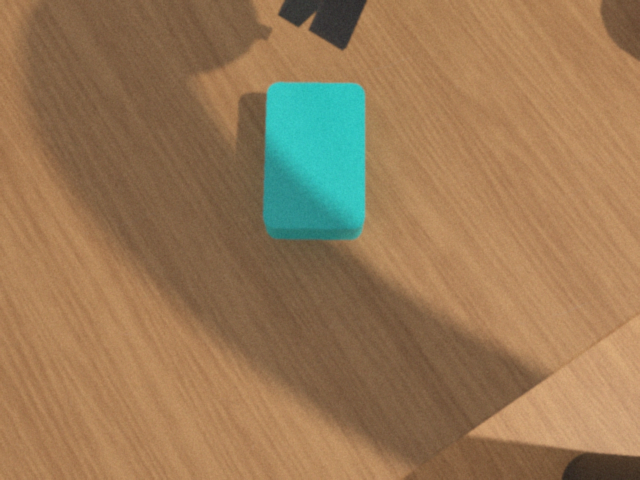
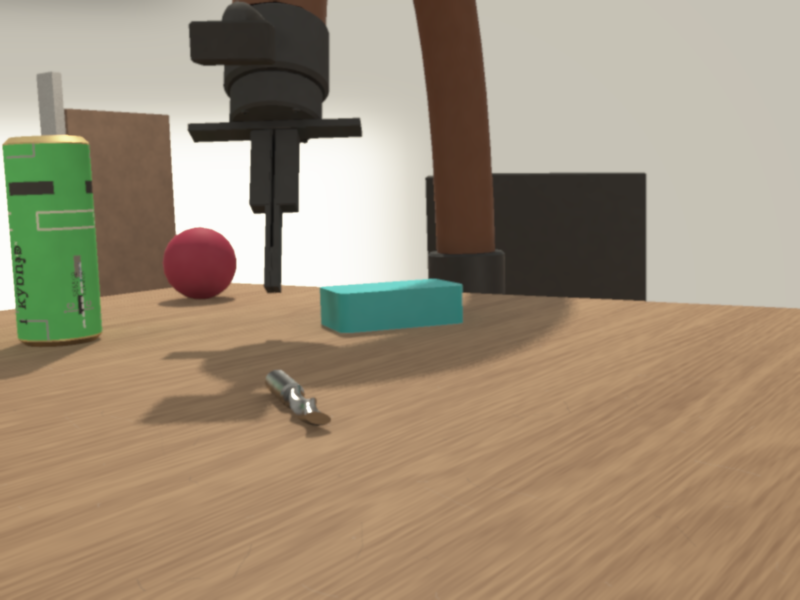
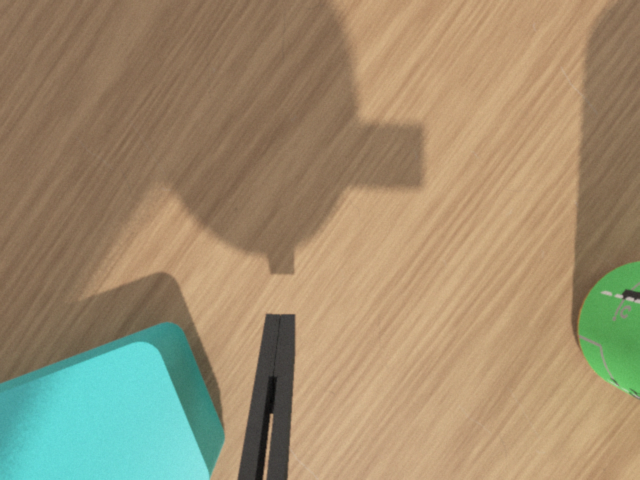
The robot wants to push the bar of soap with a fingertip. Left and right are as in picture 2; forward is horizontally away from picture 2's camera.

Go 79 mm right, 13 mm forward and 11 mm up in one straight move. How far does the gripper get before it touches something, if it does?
All the way
